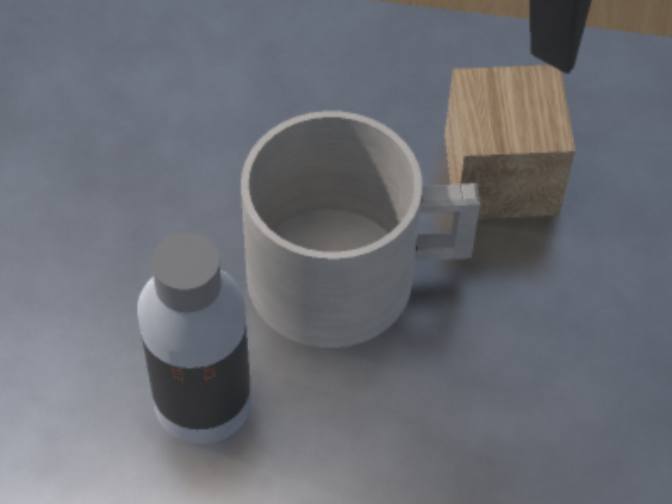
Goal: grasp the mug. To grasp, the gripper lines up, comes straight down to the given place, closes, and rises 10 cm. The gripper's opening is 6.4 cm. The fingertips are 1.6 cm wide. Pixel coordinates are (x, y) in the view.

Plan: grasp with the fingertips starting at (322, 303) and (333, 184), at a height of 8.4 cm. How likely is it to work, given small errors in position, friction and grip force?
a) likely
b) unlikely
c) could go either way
b
